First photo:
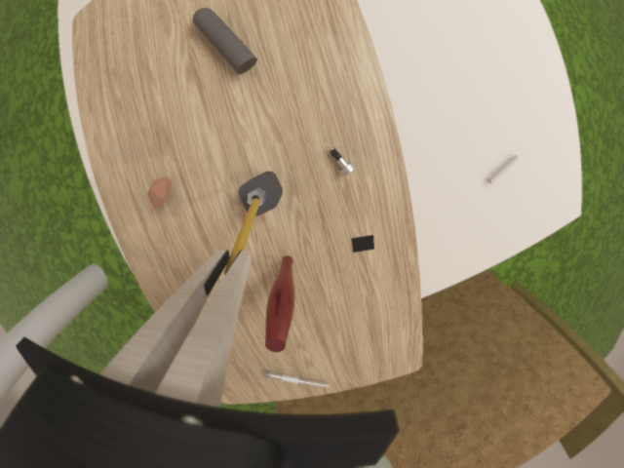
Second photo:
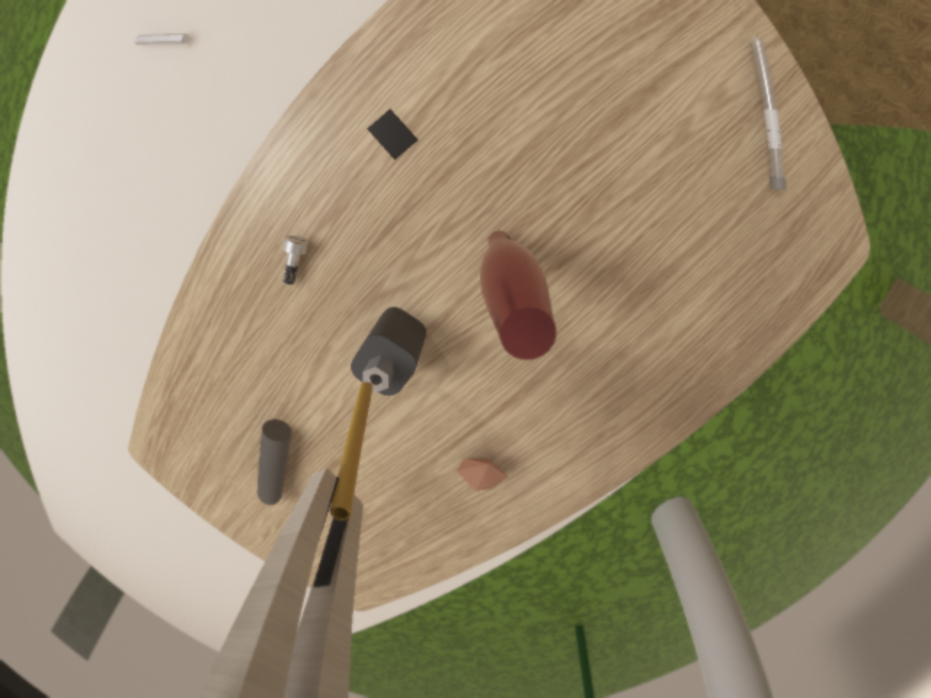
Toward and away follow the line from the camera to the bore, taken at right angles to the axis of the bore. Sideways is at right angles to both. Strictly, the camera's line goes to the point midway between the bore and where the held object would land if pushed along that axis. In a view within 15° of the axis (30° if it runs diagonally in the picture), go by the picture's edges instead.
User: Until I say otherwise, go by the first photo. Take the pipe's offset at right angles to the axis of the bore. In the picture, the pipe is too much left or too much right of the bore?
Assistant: Too much right
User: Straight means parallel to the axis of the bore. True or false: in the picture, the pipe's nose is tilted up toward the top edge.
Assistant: True
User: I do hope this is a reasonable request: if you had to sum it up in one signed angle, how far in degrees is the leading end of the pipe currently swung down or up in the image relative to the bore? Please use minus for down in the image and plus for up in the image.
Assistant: +12°
